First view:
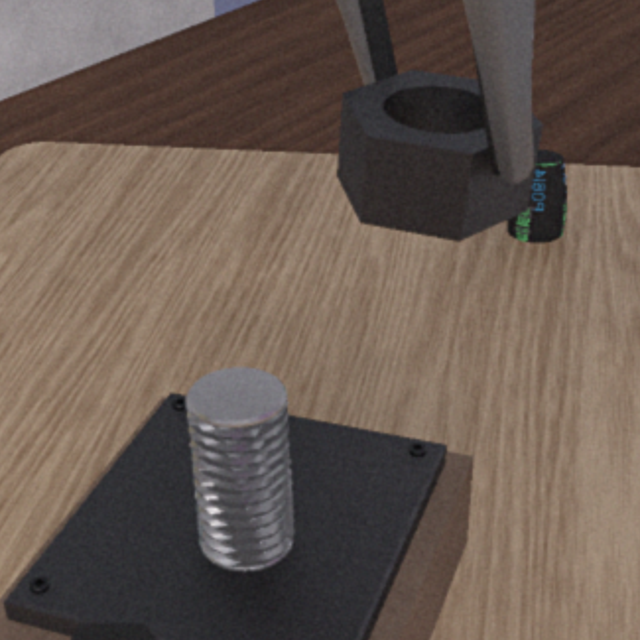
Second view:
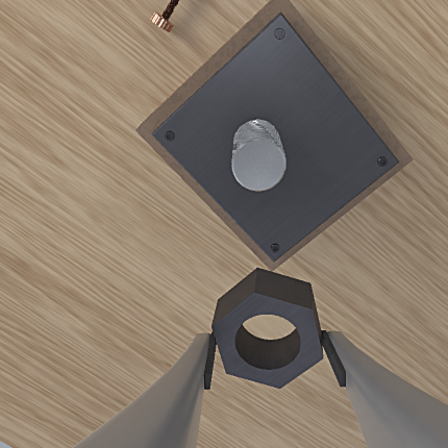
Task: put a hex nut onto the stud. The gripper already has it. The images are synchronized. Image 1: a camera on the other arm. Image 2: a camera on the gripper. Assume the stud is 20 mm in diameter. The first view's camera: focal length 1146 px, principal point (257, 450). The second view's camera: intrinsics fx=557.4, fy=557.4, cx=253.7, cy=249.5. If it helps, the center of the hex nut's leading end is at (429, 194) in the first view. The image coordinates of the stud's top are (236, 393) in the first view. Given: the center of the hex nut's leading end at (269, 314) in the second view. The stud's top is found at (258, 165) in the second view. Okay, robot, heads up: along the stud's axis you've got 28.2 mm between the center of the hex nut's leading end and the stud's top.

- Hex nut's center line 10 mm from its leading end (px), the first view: (436, 145)
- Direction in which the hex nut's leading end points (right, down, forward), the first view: [-0.02, 0.77, 0.64]
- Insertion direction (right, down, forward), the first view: [0.05, 0.80, 0.60]
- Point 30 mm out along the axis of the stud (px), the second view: (261, 190)
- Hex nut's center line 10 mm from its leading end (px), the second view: (268, 330)
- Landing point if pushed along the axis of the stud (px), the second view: (266, 277)
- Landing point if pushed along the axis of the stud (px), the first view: (424, 322)
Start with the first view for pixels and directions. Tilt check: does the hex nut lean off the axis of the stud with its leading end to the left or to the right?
Left
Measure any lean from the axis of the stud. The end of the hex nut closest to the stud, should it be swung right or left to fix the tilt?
It should be swung right.
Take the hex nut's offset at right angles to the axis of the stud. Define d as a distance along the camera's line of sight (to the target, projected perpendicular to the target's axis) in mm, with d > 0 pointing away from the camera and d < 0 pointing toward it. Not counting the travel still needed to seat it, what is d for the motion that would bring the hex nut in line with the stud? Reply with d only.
-24.7
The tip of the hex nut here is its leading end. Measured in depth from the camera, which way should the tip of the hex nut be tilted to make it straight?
Toward the camera
